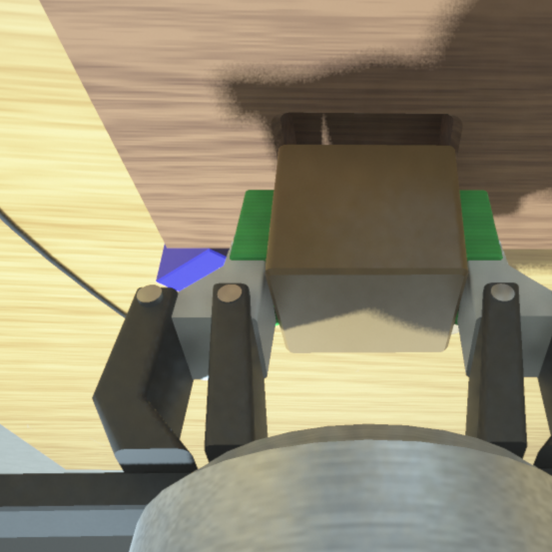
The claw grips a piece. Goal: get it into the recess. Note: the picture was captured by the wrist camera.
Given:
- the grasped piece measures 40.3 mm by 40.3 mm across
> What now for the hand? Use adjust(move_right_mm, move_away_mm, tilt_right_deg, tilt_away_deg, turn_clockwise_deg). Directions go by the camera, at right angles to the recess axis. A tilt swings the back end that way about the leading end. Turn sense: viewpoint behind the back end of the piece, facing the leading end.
adjust(0.0, 0.3, 0, 0, 0)
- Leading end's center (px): (367, 196)
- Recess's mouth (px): (367, 176)
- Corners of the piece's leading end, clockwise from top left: (282, 144), (451, 145), (435, 238), (298, 238)
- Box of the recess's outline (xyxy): [278, 118, 455, 222]
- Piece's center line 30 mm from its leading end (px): (367, 301)
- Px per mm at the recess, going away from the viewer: 2.5
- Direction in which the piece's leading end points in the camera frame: [-0.02, -0.83, 0.56]
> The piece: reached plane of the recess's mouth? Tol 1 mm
No
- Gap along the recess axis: 7.0 mm
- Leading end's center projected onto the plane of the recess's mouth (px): (367, 175)
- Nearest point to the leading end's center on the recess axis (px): (367, 197)
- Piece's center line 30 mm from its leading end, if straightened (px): (366, 301)
